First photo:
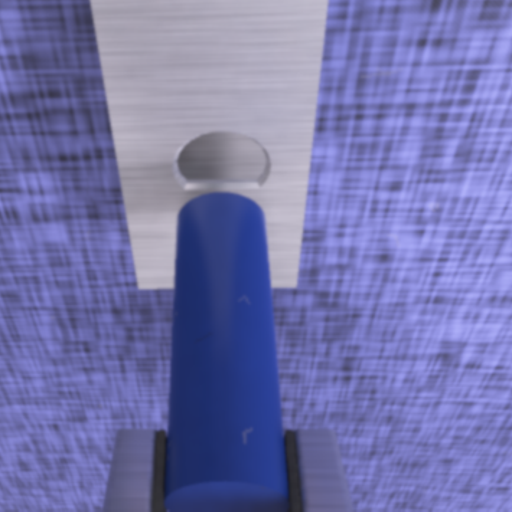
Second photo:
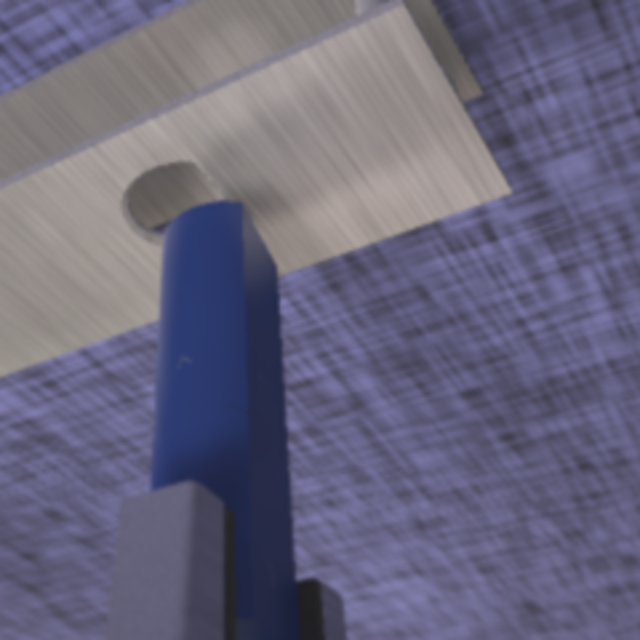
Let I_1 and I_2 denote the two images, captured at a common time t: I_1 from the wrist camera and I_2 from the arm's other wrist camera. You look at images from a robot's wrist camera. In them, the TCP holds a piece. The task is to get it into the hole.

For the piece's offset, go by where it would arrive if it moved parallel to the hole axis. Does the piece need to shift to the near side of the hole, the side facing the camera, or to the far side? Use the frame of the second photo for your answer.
far
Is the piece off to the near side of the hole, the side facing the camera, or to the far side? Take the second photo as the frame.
near
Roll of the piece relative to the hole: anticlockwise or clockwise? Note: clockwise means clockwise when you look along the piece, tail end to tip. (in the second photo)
clockwise
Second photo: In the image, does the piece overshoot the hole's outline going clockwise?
Yes.
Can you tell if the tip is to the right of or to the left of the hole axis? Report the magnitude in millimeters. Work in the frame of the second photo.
right, 5.8 mm
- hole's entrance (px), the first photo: (221, 167)
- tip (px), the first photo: (221, 222)
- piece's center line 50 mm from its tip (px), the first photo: (225, 457)
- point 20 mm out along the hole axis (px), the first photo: (223, 238)
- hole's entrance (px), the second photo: (188, 208)
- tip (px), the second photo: (226, 244)
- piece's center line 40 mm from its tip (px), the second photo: (229, 499)
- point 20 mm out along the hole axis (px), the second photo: (186, 310)
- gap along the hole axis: 10.0 mm
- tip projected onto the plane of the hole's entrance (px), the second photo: (225, 195)
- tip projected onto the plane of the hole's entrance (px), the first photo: (220, 188)
